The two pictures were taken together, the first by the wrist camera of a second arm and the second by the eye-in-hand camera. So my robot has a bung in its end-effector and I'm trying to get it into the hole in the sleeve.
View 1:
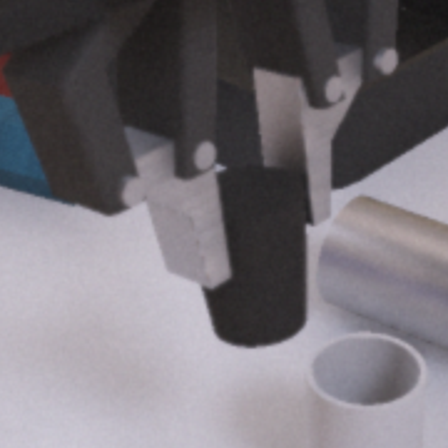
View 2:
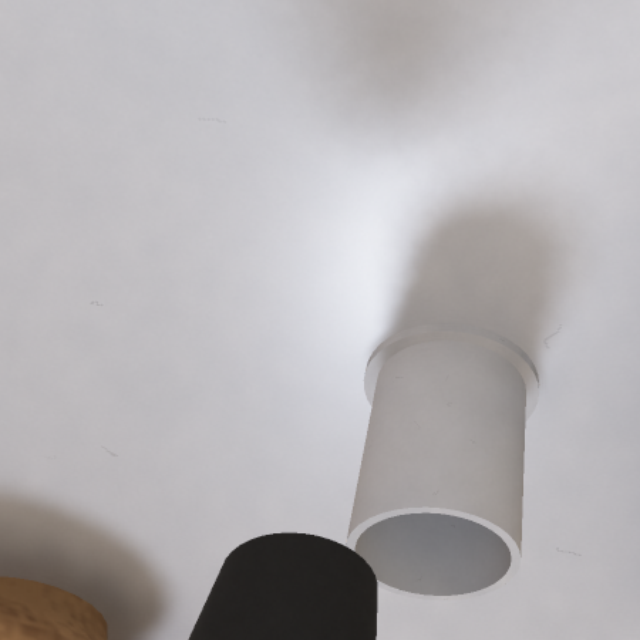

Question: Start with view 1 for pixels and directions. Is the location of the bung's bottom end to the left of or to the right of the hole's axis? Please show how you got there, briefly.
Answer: Leading end at [260, 322], hole at [366, 369]
Gap along the axis ≈ 12.5 mm
Pushed straight in, it lands at [261, 374]
Its miss has a component of 104.7 px to the left
Scale that way ≈ 5.24 px/mm
Offset = 104.7 / 5.24 = 20.0 mm
Answer: left
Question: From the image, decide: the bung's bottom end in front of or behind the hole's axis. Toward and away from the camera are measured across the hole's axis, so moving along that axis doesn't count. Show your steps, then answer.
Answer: View 1: leading end at [260, 322], hole at [366, 369]
View 2: leading end at [299, 584], hole at [433, 556]
Let g be the gap along the axis, d the offset away from view 1's camera, and s the offset to the right in view 1
s ≈ -20.0 mm
In view 1 it looks 8.2 mm out along the axis: 0.77 g + 0.63 d + 0.03 s = 8.2
In view 2 it looks 4.1 mm out along the axis: 0.87 g - 0.33 d + 0.36 s = 4.1
Solving: g = 12.5 mm, d = -1.3 mm
Answer: in front
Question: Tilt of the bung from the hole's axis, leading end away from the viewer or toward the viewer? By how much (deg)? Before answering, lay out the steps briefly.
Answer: Leading end at [260, 322]
20 mm back along its center line: [247, 226]
If it were straight, that would be at [257, 231]
The difference has a component of 6.1 px away from the viewer
At about 3.11 px/mm, that's 6.1 / 3.11 = 2.0 mm
Its tail end leans asin(2.0 / 20) = 6° that way, so its leading end points toward the viewer
Answer: 6 degrees toward
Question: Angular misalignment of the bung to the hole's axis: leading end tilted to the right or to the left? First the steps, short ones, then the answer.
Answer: Leading end at [260, 322]
20 mm back along its center line: [247, 226]
If it were straight, that would be at [257, 231]
The difference has a component of 10.6 px to the left
At about 5.65 px/mm, that's 10.6 / 5.65 = 1.9 mm
Its tail end leans asin(1.9 / 20) = 5° that way, so its leading end points to the right
Answer: right
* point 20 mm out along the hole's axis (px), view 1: [368, 284]
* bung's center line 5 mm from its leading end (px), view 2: [290, 624]
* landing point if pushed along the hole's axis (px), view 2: [321, 487]
